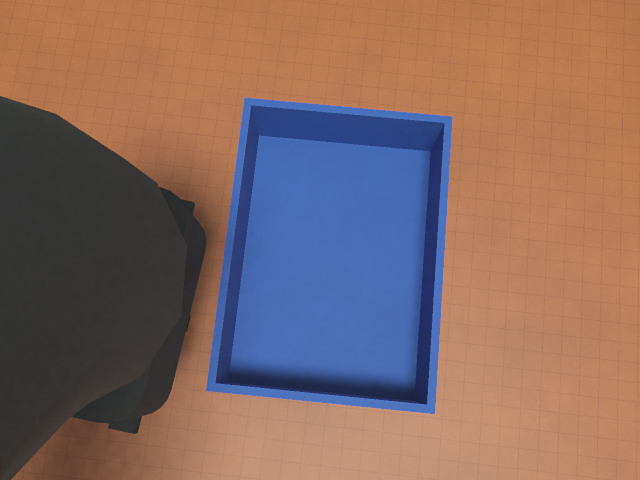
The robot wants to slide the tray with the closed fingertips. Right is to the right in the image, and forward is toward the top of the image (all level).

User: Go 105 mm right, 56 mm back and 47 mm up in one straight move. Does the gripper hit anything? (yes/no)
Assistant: yes
